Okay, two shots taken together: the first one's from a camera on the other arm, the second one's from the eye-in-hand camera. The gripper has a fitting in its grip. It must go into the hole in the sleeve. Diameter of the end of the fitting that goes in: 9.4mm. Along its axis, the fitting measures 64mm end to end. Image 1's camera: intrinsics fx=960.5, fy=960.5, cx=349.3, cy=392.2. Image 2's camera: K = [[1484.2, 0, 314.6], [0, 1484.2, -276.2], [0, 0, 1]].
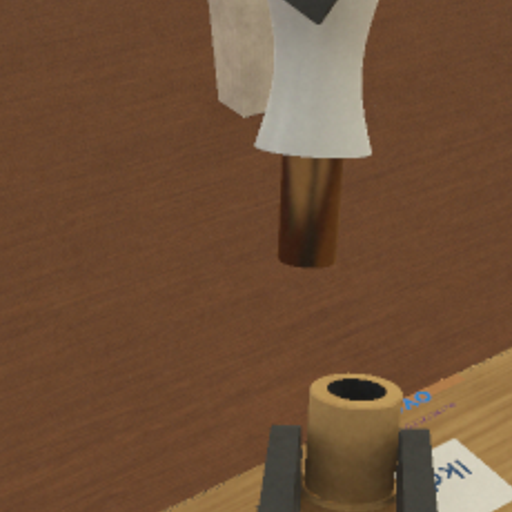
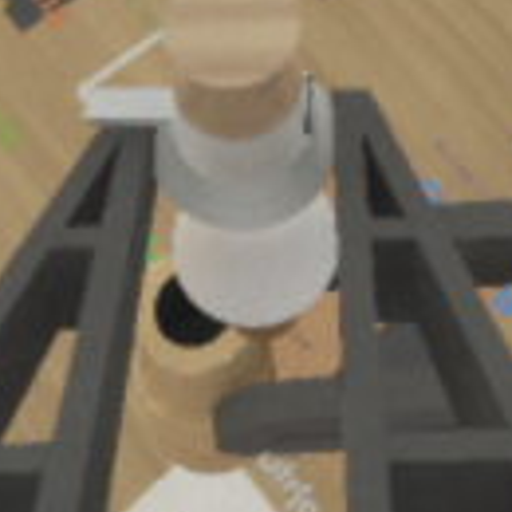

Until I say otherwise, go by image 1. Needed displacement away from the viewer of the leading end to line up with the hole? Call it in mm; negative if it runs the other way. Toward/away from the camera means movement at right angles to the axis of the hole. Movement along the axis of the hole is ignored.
9.1
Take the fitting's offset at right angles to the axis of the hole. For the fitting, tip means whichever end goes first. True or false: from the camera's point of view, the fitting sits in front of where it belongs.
True
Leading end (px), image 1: [306, 260]
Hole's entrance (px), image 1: [356, 389]
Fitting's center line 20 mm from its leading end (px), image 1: [314, 132]
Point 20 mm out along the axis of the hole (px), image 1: [365, 281]
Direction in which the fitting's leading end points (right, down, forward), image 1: [-0.07, 0.93, 0.37]
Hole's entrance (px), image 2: [193, 307]
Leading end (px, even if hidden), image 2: [263, 301]
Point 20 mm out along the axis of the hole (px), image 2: [180, 247]
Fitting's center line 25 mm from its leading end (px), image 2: [252, 212]
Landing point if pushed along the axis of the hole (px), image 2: [271, 373]
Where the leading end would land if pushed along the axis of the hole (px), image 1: [298, 405]
